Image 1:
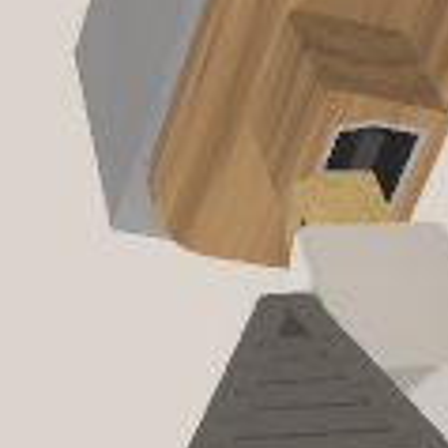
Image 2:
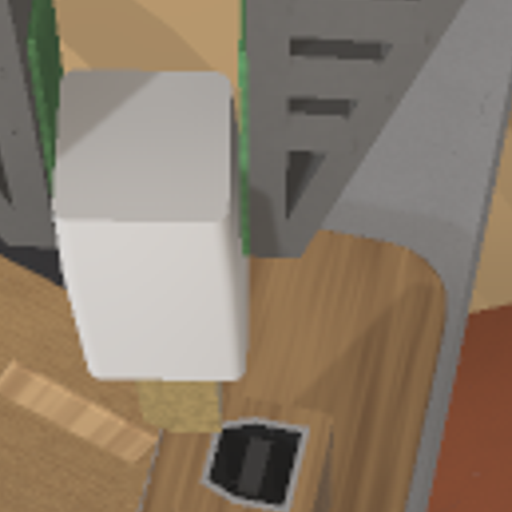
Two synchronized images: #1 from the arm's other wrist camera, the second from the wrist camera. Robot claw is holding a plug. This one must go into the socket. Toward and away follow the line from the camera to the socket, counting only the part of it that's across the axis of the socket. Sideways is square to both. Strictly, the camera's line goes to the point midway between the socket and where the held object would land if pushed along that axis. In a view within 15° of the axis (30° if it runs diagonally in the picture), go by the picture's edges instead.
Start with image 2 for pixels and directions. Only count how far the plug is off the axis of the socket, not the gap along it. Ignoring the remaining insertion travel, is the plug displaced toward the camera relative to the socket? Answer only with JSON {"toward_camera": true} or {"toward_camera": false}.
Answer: {"toward_camera": false}

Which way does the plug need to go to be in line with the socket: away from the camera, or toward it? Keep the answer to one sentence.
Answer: It needs to go toward the camera.

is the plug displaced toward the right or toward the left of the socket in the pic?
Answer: toward the left

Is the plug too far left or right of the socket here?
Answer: left

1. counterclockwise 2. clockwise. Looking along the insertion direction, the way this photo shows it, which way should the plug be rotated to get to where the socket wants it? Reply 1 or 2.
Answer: 2

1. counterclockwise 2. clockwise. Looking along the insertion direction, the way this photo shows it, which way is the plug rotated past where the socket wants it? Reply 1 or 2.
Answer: 1
